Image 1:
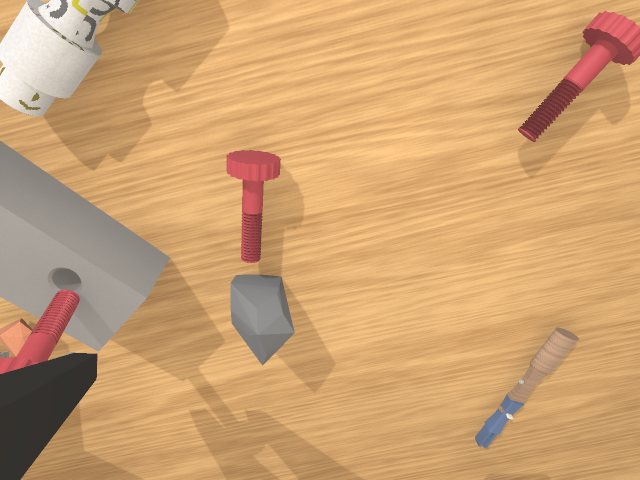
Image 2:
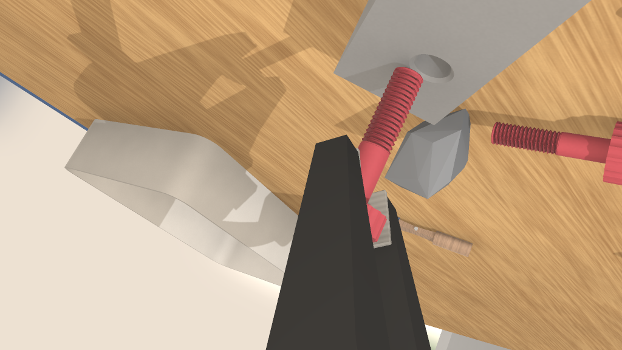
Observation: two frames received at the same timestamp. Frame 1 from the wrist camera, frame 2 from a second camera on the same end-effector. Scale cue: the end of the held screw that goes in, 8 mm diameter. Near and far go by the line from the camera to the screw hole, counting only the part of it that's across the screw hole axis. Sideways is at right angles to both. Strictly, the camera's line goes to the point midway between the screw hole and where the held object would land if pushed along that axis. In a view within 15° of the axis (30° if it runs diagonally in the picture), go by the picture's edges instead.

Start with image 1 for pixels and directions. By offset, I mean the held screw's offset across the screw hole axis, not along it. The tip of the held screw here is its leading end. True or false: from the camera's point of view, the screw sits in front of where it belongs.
False

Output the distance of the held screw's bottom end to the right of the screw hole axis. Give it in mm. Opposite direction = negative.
4.2

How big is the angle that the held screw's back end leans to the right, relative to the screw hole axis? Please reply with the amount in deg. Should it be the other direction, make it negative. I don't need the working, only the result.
8

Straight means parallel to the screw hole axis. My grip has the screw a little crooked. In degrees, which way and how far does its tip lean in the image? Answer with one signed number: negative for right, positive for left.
8°
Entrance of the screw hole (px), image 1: (65,281)
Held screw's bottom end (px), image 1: (67,297)
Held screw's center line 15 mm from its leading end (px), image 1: (50,327)
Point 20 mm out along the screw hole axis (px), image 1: (31,316)
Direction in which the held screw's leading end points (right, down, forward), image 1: [-0.14, -0.52, 0.84]
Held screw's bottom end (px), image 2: (409,74)
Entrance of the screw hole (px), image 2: (431,69)
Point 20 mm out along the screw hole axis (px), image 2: (402,137)
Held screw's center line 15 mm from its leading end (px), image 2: (385,126)
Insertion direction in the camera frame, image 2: [0.40, -0.86, 0.31]
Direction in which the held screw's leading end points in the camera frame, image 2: [0.43, -0.89, 0.18]
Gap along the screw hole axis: 1.8 mm
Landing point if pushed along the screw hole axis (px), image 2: (411,69)
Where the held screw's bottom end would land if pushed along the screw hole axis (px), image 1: (70,294)

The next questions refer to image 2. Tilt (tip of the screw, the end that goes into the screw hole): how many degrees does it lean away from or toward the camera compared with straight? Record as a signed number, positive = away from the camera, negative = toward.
-8°

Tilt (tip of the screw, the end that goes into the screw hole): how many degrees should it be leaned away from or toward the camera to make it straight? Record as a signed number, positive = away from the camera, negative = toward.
8°
